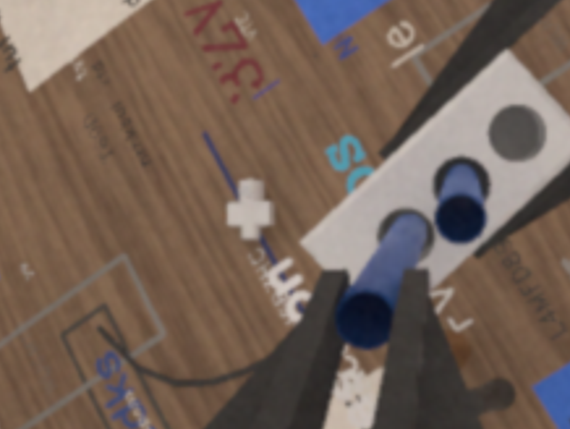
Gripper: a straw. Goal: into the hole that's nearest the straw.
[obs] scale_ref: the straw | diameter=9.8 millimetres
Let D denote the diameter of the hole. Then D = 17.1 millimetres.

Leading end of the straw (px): (409, 230)
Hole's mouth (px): (406, 236)
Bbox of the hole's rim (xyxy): [377, 207, 435, 265]
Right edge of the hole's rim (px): (435, 236)
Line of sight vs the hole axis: 7 deg
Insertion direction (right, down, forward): [-0.02, -0.02, 1.00]
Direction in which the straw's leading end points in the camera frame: [-0.02, -0.02, 1.00]

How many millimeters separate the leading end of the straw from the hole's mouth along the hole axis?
Hard to tell from nearly end-on: probably 0 to 30 mm. A side view would help.
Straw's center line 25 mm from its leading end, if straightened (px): (405, 240)
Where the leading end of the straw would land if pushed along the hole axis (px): (410, 230)

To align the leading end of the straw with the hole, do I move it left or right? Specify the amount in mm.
1.2 mm left

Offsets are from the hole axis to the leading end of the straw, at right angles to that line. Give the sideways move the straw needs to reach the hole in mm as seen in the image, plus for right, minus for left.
-1.2 mm

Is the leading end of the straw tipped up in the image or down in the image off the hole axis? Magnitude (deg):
0 deg

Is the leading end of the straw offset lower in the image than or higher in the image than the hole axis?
Higher
